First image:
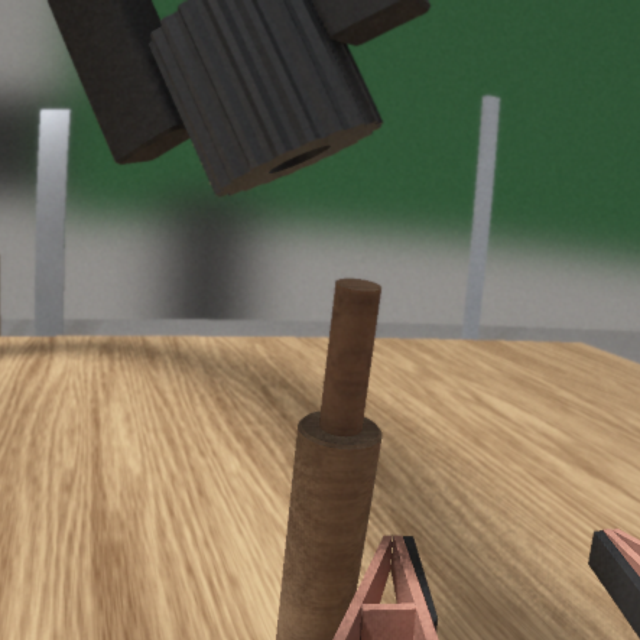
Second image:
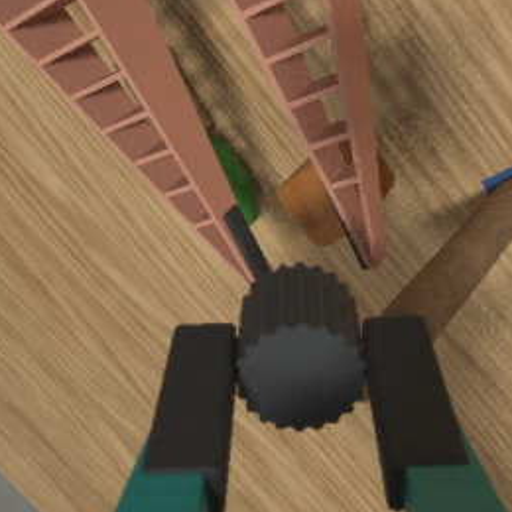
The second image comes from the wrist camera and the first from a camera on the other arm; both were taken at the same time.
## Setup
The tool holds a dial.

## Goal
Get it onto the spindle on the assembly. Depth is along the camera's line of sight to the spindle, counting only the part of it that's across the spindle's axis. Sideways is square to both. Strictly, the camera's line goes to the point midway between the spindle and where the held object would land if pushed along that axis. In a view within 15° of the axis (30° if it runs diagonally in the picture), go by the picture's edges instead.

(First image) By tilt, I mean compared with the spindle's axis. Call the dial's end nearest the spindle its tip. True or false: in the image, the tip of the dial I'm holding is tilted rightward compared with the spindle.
True

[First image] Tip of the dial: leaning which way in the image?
Right

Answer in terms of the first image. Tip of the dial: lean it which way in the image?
Left

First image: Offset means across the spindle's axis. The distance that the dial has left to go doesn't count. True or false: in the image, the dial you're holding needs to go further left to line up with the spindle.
False

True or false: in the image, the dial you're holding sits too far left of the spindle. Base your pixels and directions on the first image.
True

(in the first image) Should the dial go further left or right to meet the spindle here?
right

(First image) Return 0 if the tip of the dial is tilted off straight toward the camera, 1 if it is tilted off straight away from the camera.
0

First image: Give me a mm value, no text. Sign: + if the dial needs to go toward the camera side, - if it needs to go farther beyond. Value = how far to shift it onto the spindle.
-31.7
